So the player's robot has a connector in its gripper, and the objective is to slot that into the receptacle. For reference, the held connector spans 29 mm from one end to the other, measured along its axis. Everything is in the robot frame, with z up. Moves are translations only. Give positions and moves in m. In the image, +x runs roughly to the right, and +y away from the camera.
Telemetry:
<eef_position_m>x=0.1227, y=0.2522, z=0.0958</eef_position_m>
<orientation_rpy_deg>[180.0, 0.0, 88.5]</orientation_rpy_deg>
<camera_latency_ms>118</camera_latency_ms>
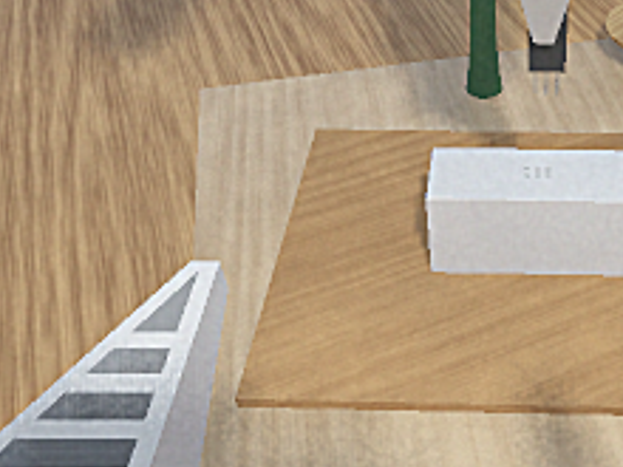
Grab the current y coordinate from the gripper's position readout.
0.2522
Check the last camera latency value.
118 ms
